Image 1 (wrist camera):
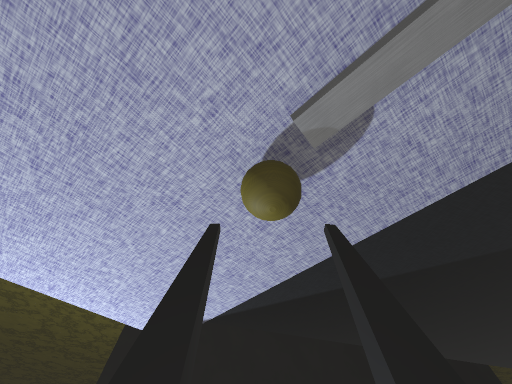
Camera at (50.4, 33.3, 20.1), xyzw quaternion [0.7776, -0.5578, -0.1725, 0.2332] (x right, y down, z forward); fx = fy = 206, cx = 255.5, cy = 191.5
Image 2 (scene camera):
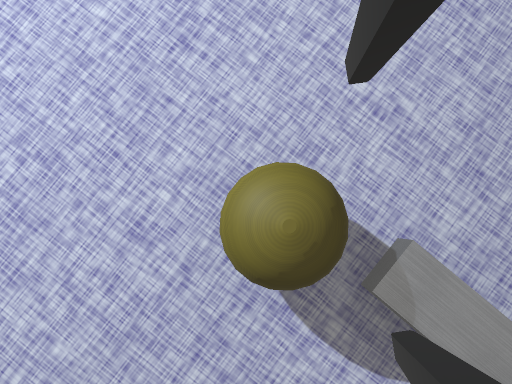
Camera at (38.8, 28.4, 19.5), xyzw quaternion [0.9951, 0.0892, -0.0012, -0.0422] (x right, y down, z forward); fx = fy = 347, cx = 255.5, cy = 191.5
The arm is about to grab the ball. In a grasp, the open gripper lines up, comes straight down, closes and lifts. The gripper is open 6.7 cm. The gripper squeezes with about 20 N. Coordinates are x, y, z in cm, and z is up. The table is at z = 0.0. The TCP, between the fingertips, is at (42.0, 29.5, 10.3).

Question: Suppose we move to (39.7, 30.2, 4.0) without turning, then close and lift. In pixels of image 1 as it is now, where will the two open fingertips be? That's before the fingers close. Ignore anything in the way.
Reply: (217, 195) and (288, 196)

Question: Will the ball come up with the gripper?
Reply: No
